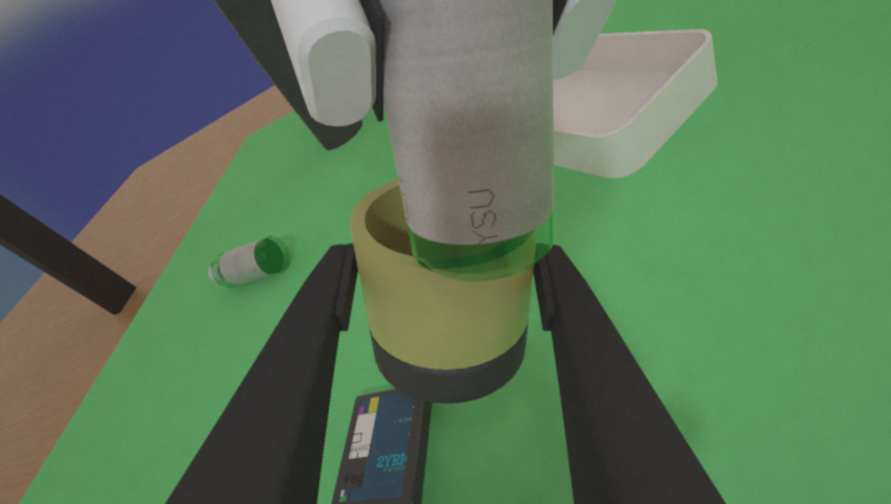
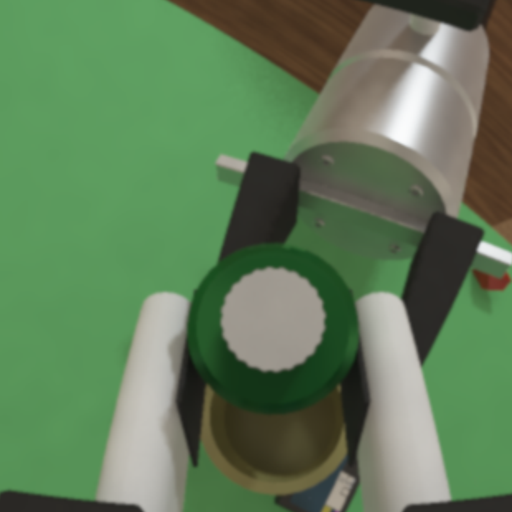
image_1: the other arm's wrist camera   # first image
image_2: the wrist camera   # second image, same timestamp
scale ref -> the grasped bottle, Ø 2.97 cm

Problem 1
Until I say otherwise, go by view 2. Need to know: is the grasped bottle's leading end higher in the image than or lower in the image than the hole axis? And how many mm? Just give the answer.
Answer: 20.1 mm higher
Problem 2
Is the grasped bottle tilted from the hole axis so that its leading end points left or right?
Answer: Left
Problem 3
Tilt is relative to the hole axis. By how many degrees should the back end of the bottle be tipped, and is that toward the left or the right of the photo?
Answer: 2.6°, toward the left.
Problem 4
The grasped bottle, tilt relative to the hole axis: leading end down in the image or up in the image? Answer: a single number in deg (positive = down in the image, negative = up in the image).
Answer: -7.1
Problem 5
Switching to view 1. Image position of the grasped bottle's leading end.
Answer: (482, 247)
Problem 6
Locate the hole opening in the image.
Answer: (443, 212)
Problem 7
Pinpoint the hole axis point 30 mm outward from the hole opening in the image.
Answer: (438, 88)
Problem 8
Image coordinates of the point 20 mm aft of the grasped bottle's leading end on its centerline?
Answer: (473, 156)
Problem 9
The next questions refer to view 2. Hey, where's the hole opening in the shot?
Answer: (276, 415)
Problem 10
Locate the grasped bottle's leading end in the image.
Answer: (273, 345)
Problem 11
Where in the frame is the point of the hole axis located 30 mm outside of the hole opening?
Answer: (271, 411)
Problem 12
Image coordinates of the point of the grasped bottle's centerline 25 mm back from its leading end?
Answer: (273, 340)
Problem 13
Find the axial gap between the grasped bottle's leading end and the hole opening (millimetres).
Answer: 1.8
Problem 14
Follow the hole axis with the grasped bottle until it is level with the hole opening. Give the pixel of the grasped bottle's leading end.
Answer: (273, 347)
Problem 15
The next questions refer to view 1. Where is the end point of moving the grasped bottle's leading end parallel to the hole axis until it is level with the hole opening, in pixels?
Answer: (482, 254)
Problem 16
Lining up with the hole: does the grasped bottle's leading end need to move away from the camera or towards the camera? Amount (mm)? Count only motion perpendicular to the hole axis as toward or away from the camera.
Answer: 18.2 mm away
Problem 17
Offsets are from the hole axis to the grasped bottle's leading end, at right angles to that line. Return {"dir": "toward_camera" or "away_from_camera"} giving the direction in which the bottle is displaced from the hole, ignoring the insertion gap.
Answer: {"dir": "toward_camera"}
